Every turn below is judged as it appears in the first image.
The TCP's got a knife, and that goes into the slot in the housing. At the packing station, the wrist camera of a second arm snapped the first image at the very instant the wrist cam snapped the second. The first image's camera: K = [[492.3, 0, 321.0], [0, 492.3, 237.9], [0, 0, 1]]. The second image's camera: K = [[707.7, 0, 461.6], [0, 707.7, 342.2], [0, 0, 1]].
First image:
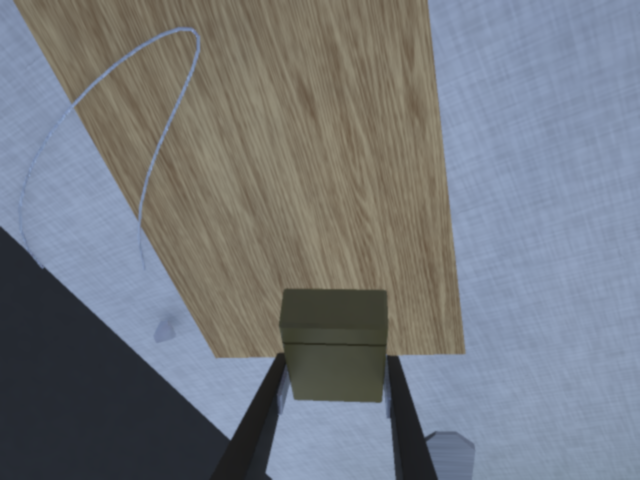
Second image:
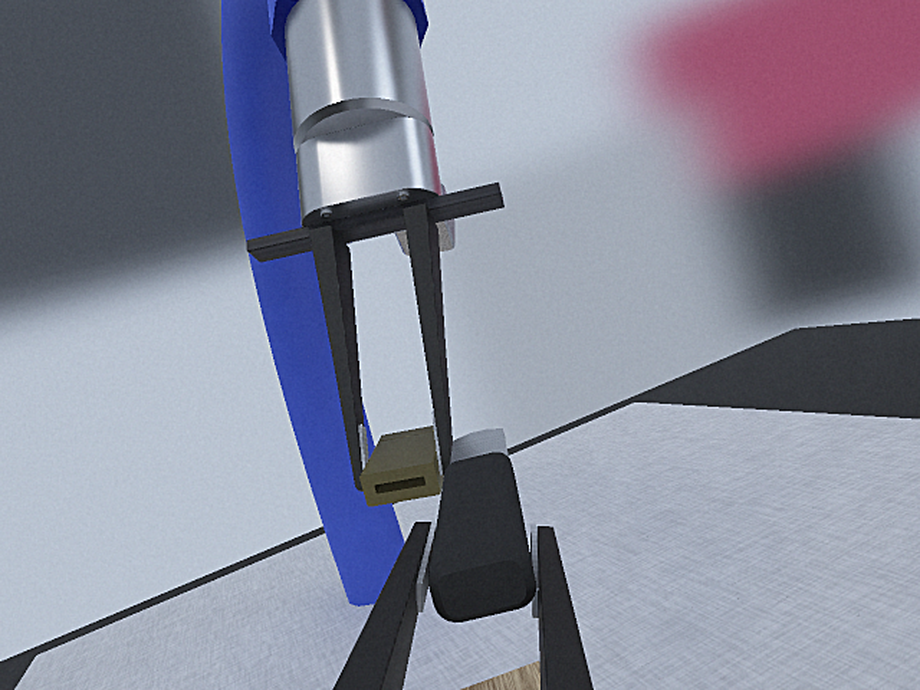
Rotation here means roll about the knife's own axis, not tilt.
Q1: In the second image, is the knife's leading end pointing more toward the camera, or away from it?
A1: away

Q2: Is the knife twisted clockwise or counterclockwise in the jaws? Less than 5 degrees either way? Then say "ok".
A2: clockwise

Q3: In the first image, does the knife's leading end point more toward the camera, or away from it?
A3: toward

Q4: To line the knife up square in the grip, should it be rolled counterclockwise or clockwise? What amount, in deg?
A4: 15 degrees counterclockwise
